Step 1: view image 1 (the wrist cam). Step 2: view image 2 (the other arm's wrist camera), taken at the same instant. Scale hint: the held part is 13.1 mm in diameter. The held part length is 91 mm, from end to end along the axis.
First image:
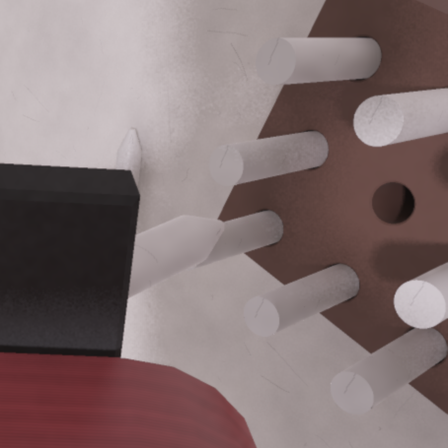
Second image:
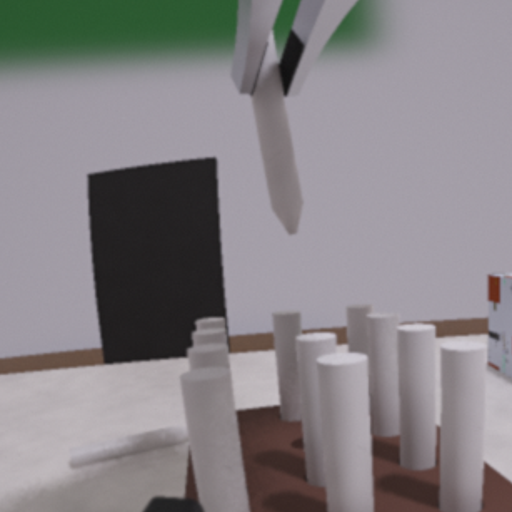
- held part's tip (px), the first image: x=219, y=225
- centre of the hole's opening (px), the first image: x=391, y=203
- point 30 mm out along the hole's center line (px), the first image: x=347, y=217
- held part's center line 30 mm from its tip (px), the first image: x=140, y=262
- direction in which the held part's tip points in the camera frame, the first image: [0.77, -0.33, 0.55]
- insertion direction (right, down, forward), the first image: [0.75, -0.20, 0.62]
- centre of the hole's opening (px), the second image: x=307, y=441
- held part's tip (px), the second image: x=293, y=234
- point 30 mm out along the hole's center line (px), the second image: x=301, y=371
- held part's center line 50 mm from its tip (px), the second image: x=270, y=114
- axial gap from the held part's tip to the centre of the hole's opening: 84 mm
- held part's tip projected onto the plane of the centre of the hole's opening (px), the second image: x=307, y=433
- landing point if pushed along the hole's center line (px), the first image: x=370, y=184
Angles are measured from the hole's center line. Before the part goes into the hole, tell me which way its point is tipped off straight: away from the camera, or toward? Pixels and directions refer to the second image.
Away
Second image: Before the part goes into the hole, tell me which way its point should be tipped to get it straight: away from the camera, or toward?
Toward
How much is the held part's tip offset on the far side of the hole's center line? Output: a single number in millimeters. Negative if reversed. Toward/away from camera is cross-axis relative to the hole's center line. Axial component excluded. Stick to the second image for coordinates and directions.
10
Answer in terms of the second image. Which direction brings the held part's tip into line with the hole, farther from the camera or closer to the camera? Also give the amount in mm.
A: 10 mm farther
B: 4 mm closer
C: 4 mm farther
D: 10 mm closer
D
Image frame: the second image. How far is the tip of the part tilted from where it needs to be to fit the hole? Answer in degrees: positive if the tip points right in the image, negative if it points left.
+8°
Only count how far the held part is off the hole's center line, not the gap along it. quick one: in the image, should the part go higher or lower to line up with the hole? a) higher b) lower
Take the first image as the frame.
b
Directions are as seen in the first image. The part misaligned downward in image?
No
